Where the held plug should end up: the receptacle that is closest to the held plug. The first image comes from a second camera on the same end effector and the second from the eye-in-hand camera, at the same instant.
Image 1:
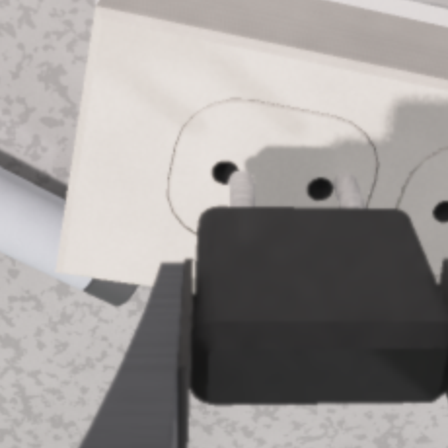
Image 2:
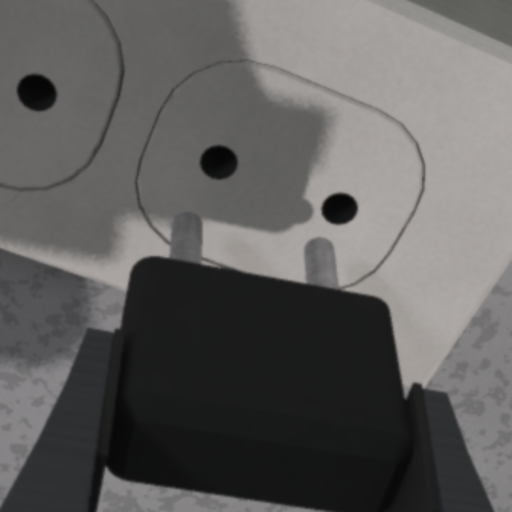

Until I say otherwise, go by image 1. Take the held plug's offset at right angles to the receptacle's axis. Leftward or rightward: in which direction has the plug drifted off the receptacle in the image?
Rightward
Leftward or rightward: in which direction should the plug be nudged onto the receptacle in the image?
Leftward
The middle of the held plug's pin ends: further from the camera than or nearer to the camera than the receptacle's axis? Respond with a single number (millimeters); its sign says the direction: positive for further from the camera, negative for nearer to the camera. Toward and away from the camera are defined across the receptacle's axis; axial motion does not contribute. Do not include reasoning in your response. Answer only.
-4
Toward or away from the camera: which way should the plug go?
Away from the camera
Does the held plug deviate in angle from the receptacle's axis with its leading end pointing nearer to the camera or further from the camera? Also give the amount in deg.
0°
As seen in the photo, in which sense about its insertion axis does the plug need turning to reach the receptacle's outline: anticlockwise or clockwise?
clockwise
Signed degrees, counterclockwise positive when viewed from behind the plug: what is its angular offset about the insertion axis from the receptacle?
+10
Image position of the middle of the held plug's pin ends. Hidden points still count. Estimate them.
(293, 180)
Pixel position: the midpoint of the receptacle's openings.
(273, 181)
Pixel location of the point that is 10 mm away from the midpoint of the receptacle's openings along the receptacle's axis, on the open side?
(276, 208)
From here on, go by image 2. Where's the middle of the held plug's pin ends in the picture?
(253, 236)
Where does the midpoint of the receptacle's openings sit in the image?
(280, 186)
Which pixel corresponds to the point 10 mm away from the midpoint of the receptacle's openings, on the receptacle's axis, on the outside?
(281, 222)
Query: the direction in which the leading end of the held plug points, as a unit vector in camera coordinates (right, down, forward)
[-0.01, -0.68, 0.73]
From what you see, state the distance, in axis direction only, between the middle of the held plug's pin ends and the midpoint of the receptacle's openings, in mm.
7 mm
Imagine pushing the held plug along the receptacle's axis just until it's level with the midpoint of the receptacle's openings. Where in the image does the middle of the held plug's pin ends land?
(253, 208)
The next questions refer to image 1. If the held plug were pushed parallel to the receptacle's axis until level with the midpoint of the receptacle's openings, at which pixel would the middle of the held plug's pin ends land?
(289, 161)
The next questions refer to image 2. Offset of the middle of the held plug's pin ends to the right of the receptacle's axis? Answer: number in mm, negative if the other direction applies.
-4
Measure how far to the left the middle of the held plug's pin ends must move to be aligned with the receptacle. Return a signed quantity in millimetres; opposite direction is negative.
-4
